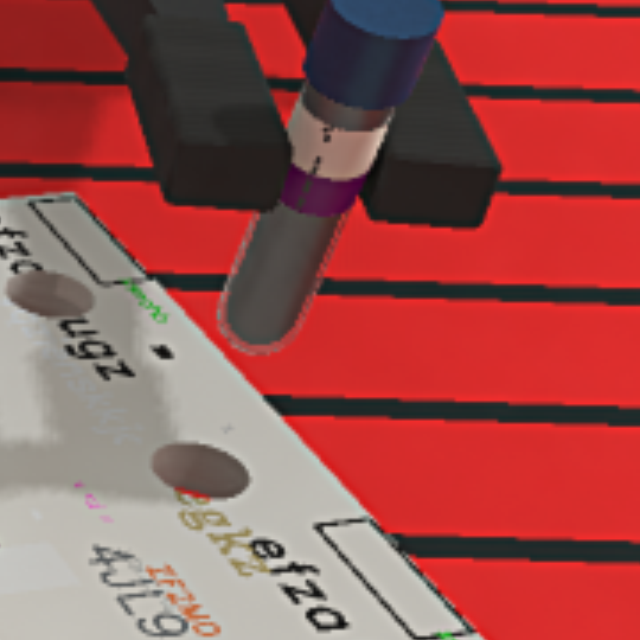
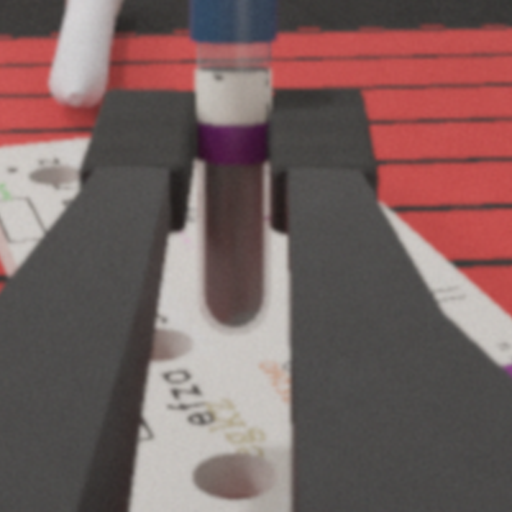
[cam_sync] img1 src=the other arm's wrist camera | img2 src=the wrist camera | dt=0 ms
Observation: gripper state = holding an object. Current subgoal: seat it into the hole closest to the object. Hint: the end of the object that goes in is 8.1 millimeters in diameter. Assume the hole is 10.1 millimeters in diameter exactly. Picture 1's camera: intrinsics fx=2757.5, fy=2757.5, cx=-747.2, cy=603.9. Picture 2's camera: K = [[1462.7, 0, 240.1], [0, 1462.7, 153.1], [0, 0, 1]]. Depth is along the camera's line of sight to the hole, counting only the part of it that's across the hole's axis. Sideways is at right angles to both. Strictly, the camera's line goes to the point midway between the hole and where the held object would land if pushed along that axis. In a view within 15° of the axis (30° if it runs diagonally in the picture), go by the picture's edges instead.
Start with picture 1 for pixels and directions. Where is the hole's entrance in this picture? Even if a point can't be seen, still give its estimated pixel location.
[200, 470]

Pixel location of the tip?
[248, 342]

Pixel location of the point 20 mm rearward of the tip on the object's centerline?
[311, 187]

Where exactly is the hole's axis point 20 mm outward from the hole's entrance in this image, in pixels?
[251, 307]

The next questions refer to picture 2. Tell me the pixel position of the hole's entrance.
[234, 475]

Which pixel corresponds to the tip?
[234, 333]

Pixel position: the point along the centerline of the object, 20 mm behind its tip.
[233, 158]

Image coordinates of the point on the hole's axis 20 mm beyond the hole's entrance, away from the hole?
[234, 319]

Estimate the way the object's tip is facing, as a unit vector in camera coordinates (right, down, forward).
[0.00, 0.99, 0.17]

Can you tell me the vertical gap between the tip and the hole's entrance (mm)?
17.2

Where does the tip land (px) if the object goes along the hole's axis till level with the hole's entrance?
[234, 465]

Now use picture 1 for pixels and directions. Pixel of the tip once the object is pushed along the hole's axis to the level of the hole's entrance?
[204, 482]

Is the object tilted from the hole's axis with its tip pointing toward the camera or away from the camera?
away

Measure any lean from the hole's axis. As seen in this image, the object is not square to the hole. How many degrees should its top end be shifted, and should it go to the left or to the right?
4 degrees, to the left

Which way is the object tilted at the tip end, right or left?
Left

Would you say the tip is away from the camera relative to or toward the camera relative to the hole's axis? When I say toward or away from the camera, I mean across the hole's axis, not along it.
toward
